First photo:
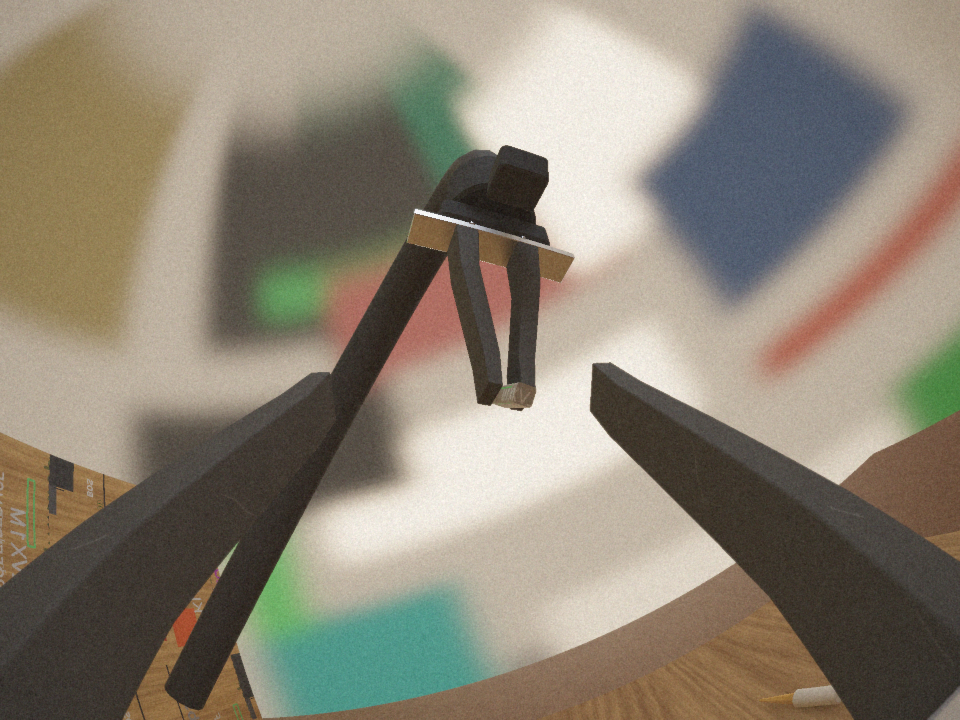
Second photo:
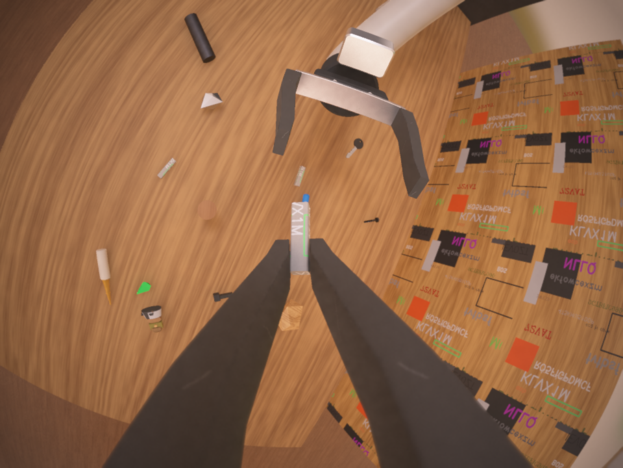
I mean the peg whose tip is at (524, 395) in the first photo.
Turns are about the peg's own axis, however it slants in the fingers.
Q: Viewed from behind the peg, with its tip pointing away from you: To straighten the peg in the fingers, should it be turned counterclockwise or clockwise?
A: clockwise
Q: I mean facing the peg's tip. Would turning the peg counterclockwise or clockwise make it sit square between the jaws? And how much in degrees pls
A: 8.5° counterclockwise
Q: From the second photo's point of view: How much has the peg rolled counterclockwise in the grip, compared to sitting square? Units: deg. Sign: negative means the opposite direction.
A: 8.5
